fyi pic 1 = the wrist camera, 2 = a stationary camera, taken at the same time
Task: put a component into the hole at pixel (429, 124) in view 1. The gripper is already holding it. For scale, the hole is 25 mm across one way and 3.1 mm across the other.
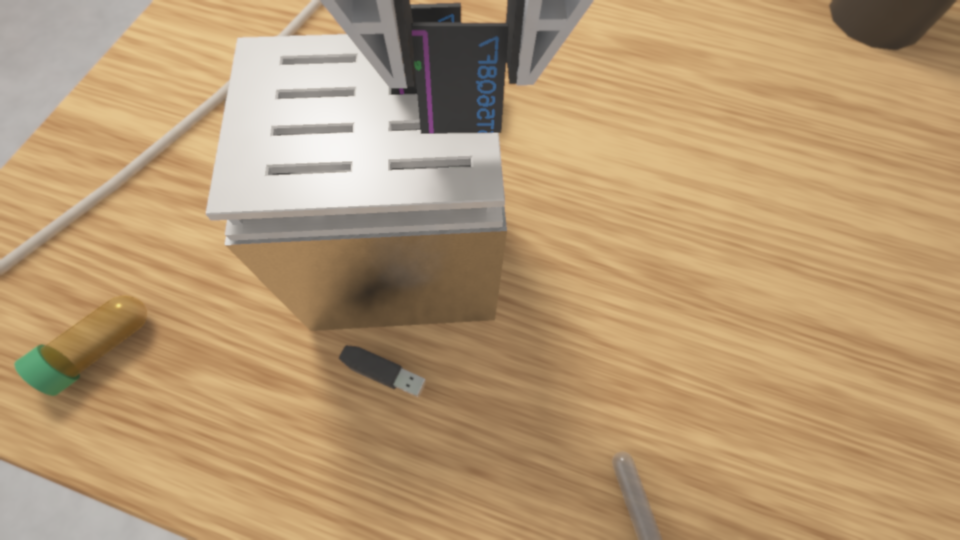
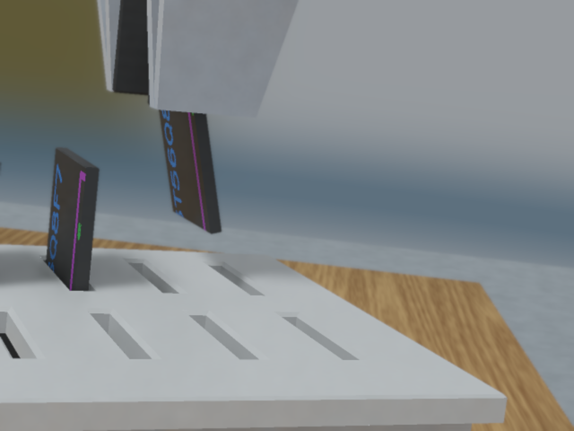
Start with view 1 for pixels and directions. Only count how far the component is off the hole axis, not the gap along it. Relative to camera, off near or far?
Near

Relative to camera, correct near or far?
Far

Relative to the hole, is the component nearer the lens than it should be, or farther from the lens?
Nearer

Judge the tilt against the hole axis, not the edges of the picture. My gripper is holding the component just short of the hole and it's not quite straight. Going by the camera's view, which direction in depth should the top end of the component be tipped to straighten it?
Toward the camera

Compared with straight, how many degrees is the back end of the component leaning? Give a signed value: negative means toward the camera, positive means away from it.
+13.6°

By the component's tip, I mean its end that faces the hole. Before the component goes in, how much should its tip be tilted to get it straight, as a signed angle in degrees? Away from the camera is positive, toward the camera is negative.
+13.6°

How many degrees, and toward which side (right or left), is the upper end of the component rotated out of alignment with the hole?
1.7° to the right

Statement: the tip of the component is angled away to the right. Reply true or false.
false

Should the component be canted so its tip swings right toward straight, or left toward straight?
Right

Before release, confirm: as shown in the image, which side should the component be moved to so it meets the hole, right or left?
Left

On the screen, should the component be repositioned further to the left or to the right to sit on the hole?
It should be repositioned further to the left.

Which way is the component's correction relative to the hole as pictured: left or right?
Left
